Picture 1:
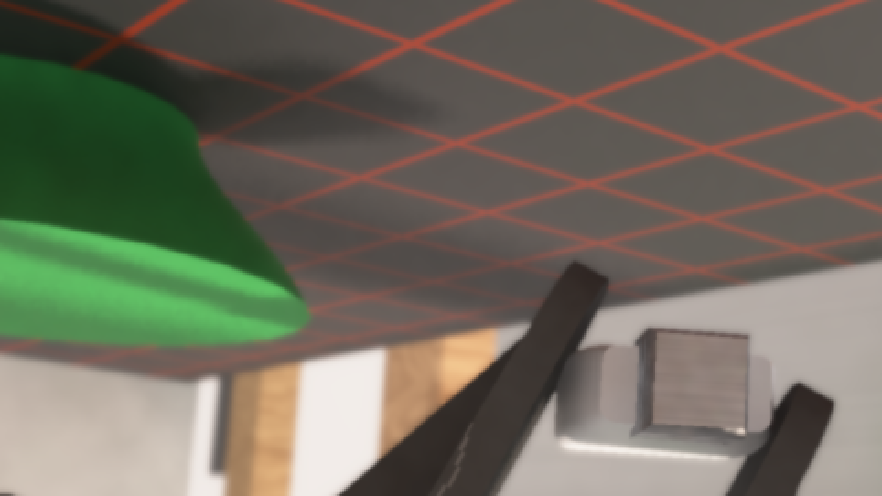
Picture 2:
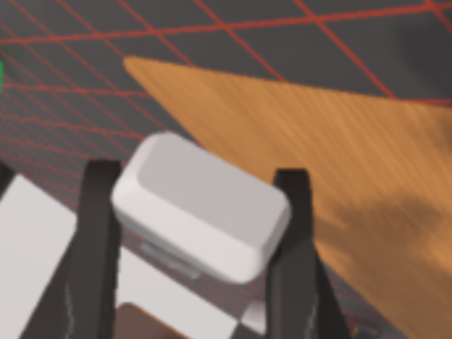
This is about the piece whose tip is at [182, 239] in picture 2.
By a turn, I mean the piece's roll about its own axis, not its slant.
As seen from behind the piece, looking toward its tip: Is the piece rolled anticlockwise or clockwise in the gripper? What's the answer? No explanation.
Clockwise
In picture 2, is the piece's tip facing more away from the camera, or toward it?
Away
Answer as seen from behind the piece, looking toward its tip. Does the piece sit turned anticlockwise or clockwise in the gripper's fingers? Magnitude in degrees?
26° clockwise
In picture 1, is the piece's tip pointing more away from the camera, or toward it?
Toward
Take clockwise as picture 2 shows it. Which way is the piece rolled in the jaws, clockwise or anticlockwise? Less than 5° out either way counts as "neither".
Clockwise
